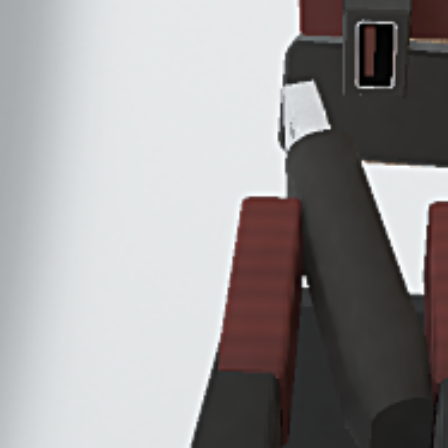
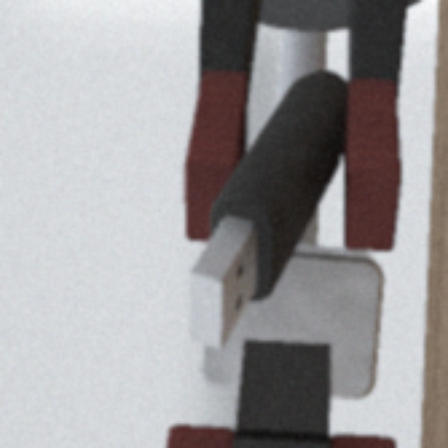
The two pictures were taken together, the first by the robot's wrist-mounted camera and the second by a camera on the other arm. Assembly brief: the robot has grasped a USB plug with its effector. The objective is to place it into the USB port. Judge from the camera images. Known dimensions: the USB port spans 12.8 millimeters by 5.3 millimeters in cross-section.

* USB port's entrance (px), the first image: (375, 55)
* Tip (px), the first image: (299, 112)
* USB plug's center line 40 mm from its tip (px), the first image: (378, 362)
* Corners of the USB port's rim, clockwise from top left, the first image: (358, 22), (394, 23), (391, 87), (357, 86)
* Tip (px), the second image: (205, 312)
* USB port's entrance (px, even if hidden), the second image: (285, 392)
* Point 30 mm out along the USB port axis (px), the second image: (295, 225)
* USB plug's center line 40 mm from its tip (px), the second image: (309, 137)
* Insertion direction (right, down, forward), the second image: [-0.04, 0.56, -0.83]
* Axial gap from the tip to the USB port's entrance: 11.8 mm
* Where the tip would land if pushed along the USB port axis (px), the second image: (195, 383)
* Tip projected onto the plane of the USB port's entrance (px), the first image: (305, 56)
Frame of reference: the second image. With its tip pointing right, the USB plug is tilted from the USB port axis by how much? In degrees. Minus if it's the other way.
-17
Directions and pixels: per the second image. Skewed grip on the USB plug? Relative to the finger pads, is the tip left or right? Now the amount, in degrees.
Left, 17°
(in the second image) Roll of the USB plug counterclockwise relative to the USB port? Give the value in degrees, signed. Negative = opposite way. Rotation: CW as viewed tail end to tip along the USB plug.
0
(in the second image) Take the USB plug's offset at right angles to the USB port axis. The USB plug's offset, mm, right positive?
-10.5 mm
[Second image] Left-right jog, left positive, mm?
-10.5 mm
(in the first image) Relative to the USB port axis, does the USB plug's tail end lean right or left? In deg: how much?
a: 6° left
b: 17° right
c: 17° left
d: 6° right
b
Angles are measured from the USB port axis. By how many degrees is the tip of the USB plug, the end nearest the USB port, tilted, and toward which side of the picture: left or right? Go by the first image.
17° to the left
